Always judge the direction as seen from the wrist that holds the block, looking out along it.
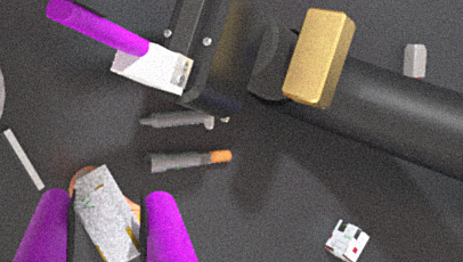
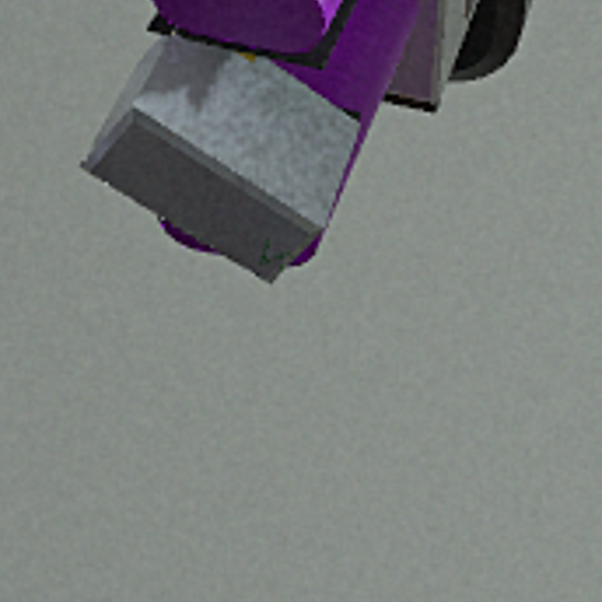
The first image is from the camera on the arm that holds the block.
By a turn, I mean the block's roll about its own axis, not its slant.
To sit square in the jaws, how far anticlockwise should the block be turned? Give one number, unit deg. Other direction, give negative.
-31

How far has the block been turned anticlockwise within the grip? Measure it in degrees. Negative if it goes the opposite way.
+31

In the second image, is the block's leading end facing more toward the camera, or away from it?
Toward
